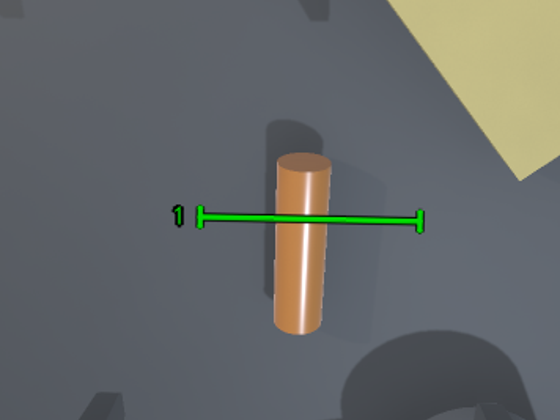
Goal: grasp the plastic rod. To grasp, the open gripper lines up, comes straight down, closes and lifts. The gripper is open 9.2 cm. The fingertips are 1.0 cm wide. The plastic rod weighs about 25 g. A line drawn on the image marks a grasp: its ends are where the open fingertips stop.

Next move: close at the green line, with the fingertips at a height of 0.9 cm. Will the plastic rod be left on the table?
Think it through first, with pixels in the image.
Open fingertips: (200, 217) and (419, 221)
Way in: clear.
The fingers overlap it by 1.3 cm from their tips.
Width at the pads: 2.1 cm
Once gripped, the pads press on it head-on.
Weight: about 25 g
Center of mass: (300, 246), 1.2 cm horizontally from the middle of where it's gripped
The pads can hold that.
Answer: No
